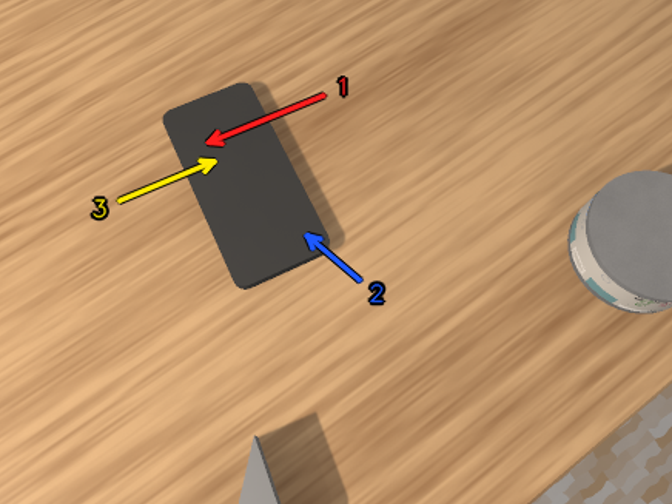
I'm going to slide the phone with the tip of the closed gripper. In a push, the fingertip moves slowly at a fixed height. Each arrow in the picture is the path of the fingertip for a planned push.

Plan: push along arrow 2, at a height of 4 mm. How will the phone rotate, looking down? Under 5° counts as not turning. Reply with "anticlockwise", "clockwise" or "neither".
neither
